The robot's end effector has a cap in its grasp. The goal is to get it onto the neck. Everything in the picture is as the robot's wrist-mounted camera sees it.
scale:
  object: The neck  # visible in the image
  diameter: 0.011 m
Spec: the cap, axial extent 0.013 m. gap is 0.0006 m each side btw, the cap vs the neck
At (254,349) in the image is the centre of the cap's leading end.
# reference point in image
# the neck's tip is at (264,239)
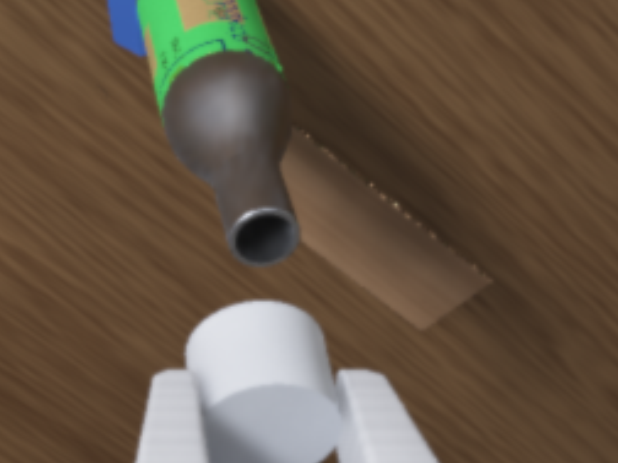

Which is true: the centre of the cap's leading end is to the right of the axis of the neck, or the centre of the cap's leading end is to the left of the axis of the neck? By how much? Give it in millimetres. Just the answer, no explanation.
Left, 5.3 mm

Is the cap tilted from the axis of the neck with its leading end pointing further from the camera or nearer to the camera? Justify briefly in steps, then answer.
If it were straight, the cap would be seen about 42° from end-on
It's seen about 46° from end-on
Its tail end leans 46 - 42 = 4° further from the camera, so its leading end points nearer to the camera
=> Nearer

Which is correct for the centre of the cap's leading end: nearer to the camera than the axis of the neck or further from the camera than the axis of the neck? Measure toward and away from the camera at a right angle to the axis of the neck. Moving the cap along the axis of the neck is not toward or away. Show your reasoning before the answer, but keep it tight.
Leading end at (254,349), neck at (264,239)
Gap along the axis ≈ 42.2 mm
Pushed straight on, it lands at (204,160)
Its miss has a component of 92.0 px nearer to the camera
Scale that way ≈ 5.47 px/mm
Offset = 92.0 / 5.47 = 16.8 mm
=> Nearer

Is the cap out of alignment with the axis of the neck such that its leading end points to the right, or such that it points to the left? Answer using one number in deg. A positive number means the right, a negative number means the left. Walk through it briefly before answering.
Leading end at (254,349)
10 mm back along its center line: (264,410)
If it were straight, that would be at (269,405)
The difference has a component of 5.7 px to the left
At about 8.75 px/mm, that's 5.7 / 8.75 = 0.7 mm
Its tail end leans asin(0.7 / 10) = 4° that way, so its leading end points to the right
=> 4
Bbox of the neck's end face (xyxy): [228, 209, 301, 267]
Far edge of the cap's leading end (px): (267,393)
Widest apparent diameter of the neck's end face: 74 px
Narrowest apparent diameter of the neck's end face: 57 px
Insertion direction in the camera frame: [-0.04, -0.64, 0.77]
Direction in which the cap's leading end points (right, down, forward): [0.00, -0.71, 0.71]
